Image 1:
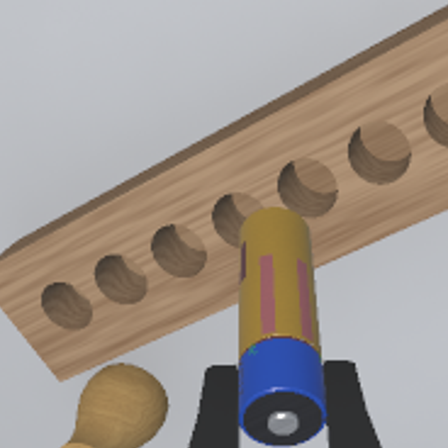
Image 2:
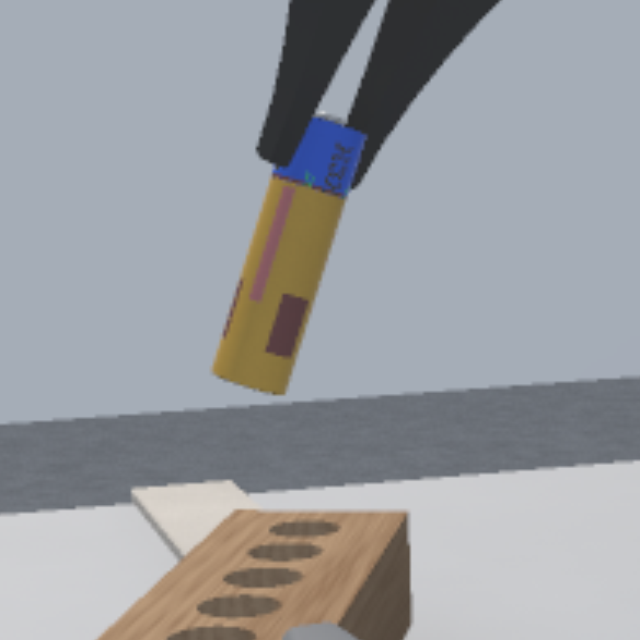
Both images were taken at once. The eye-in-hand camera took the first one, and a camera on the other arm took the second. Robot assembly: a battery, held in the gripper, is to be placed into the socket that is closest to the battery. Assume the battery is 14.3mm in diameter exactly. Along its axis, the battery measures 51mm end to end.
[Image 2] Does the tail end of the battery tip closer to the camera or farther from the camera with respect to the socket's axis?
farther
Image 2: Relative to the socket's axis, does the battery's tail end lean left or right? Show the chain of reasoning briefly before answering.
Leading end at (247, 384)
50 mm back along its center line: (329, 122)
If it were straight, that would be at (235, 110)
The difference has a component of 92.8 px right
At about 5.55 px/mm, that's 92.8 / 5.55 = 16.7 mm
Its tail end leans asin(16.7 / 50) = 20° that way, so its leading end points left
Answer: right
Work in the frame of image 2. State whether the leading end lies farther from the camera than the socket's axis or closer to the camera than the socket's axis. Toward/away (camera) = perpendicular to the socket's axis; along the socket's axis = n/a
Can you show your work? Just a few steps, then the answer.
Image 2: leading end at (247, 384), socket at (263, 577)
Image 1: leading end at (275, 235), socket at (307, 188)
Let g be the gap along the axis, d the offset away from image 2's camera, and s the offset to the right in image 2
s ≈ -1.4 mm
In image 2 it looks 35.1 mm out along the axis: 0.97 g + 0.25 d = 35.1
In image 1 it looks 11.4 mm out along the axis: 0.41 g - 0.88 d + 0.25 s = 11.4
Solving: g = 35.4 mm, d = 3.1 mm
Answer: farther
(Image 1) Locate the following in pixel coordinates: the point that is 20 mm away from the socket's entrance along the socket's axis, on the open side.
(287, 220)
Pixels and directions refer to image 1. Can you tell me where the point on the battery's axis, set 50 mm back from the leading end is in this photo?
(283, 420)
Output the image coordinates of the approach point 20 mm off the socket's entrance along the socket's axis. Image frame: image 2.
(258, 470)
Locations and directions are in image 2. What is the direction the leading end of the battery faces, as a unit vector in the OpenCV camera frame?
[-0.29, 0.95, 0.05]
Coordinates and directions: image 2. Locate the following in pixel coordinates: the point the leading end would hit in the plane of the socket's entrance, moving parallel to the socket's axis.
(255, 573)
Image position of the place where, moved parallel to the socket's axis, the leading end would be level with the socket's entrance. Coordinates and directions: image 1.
(312, 176)
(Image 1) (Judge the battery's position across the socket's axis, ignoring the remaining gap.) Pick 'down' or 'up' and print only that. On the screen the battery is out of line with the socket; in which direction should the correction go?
down
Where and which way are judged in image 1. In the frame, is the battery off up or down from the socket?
up
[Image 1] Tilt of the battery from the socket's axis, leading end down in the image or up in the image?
up
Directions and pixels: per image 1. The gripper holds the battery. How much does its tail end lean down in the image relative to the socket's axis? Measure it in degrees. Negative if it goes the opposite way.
13
